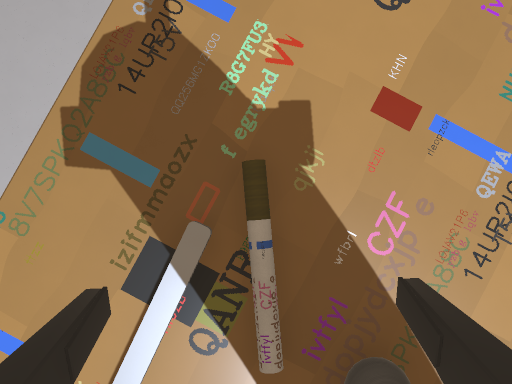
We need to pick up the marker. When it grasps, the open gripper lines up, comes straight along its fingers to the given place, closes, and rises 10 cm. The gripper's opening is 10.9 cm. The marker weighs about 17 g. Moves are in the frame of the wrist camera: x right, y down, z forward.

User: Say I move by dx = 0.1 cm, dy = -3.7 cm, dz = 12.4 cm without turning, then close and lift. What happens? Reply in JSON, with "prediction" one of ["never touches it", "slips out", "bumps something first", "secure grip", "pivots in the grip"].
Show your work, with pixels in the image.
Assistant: Open fingertips: [176, 197] and [336, 192]
Their height above the table: 0.9 cm
Way in: clear.
The fingers overlap it by 0.9 cm from their tips.
Width at the pads: 1.6 cm
Once gripped, the pads press on it about 5° from head-on.
Weight: about 17 g
Center of mass: [262, 263]
The pads can hold that.
Answer: {"prediction": "secure grip"}
